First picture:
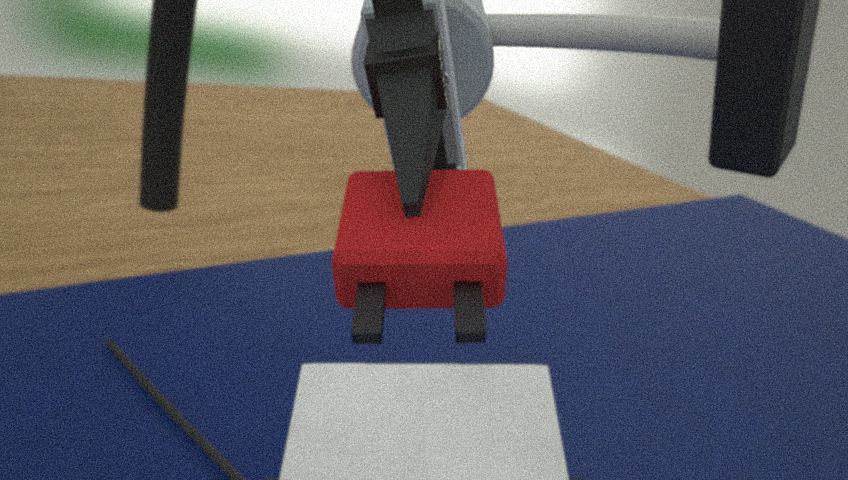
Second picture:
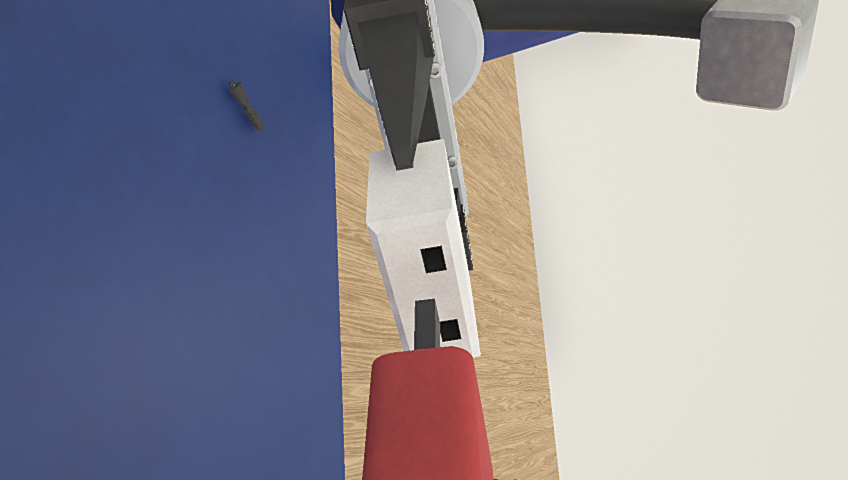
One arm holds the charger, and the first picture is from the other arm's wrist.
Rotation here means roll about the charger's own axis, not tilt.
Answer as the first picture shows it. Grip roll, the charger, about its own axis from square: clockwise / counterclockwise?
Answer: Clockwise
